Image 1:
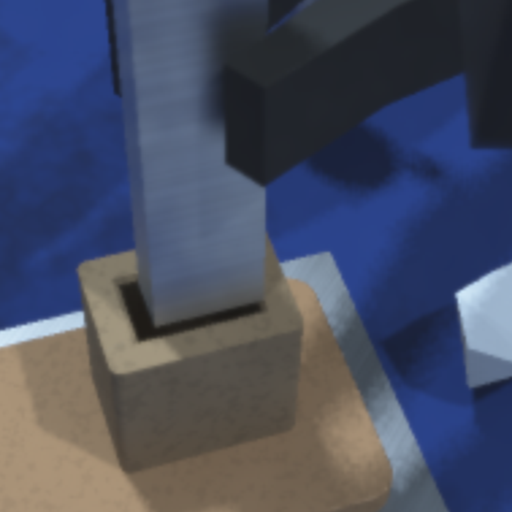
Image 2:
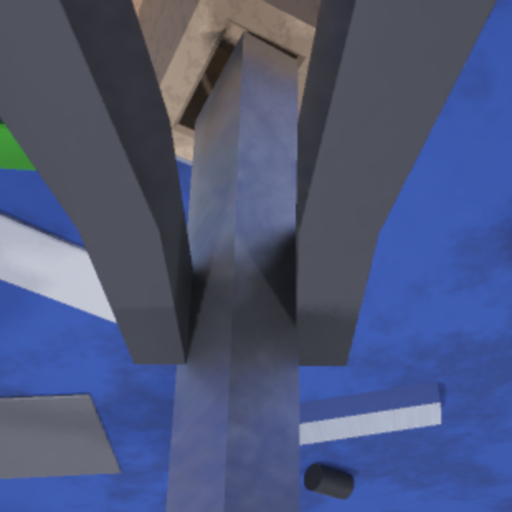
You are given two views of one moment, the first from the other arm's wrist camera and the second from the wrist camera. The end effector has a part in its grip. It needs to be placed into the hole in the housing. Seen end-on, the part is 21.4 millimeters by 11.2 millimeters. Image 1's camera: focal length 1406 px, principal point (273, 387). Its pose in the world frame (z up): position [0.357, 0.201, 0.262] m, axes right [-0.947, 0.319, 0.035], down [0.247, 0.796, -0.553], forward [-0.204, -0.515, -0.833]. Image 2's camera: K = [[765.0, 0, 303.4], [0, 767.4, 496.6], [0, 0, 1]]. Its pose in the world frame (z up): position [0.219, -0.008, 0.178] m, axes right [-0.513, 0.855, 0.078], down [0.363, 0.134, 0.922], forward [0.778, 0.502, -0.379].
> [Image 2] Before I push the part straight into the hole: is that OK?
No. Tilt the part's back end 4 degrees right and 3 degrees away from the camera, pivoting on its tip. Shift the part 1.7 mm left and 1.4 mm away from the camera. Then guide it straight in.
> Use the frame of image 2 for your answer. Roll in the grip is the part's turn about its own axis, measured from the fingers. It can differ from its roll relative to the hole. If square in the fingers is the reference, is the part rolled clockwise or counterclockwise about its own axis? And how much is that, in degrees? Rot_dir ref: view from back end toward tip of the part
Clockwise, 29 degrees
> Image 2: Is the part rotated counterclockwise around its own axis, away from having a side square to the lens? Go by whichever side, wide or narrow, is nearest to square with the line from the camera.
No
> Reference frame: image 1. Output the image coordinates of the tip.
(201, 292)
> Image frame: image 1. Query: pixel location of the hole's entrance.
(189, 295)
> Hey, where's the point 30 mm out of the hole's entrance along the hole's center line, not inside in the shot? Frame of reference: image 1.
(187, 189)
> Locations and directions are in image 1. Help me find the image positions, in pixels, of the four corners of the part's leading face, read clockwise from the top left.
(138, 284), (245, 259), (264, 300), (154, 327)
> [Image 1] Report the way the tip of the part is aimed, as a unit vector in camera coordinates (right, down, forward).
[-0.01, 0.62, 0.78]
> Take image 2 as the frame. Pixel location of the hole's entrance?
(235, 94)
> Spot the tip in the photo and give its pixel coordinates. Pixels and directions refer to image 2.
(244, 92)
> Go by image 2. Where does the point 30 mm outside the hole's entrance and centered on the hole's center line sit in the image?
(243, 215)
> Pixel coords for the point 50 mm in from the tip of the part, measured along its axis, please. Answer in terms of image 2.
(236, 299)
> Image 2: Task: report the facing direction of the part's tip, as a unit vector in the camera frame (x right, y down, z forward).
[-0.01, -0.91, 0.43]
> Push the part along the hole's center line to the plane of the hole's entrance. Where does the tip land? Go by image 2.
(244, 88)
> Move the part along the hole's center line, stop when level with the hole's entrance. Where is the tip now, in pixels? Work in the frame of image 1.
(201, 295)
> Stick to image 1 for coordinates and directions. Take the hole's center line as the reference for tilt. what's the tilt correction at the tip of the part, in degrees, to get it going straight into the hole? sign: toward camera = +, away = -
-5°
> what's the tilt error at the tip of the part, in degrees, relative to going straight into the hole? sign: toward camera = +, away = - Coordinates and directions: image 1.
+5°
